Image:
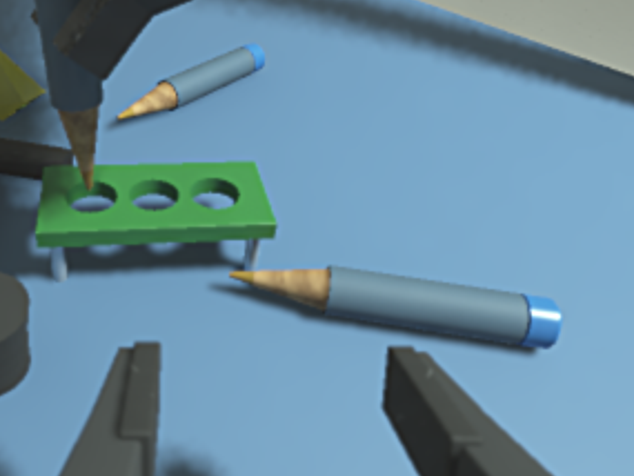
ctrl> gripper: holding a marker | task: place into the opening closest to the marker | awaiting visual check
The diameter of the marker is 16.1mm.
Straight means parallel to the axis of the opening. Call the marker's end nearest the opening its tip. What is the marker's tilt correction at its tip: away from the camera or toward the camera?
The tip needs 5° away from the camera.
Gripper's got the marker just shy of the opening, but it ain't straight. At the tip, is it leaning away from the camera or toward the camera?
Toward
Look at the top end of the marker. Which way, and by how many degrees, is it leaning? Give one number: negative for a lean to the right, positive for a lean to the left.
+3°
